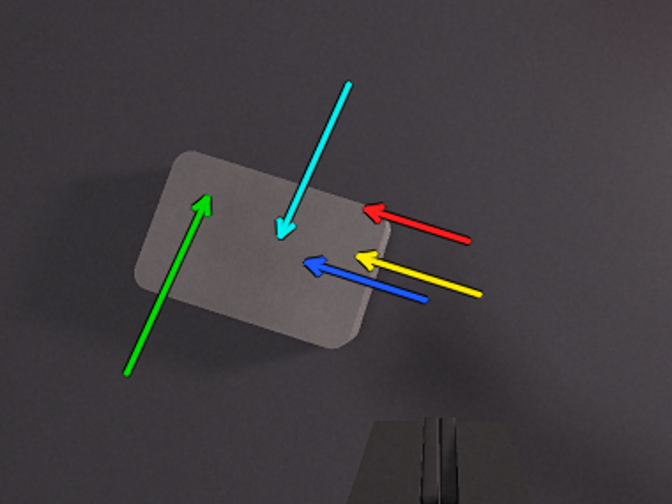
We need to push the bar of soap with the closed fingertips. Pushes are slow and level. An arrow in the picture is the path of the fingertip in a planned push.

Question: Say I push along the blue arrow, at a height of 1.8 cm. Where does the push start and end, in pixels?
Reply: From (425, 300) to (307, 262)

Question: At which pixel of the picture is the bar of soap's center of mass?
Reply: (269, 249)

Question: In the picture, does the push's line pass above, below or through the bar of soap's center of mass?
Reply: Through it

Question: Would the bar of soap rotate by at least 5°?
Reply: No.
